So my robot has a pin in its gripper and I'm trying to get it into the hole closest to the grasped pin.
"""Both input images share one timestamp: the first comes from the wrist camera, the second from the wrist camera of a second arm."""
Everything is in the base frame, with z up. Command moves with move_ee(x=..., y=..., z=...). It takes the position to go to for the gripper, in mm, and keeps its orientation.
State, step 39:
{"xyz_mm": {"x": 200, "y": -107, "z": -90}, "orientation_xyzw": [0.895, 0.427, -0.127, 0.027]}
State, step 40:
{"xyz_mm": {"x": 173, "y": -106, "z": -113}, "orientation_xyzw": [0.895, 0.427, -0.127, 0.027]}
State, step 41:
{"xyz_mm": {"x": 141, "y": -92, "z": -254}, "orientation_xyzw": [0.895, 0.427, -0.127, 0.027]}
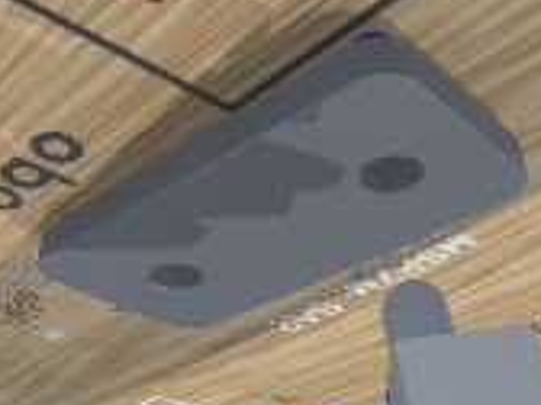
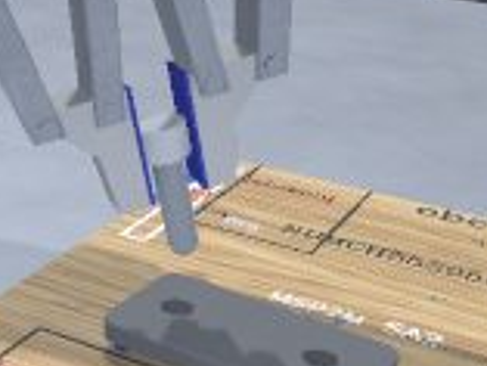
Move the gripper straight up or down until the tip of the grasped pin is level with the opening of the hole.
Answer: move_ee(x=141, y=-92, z=-269)
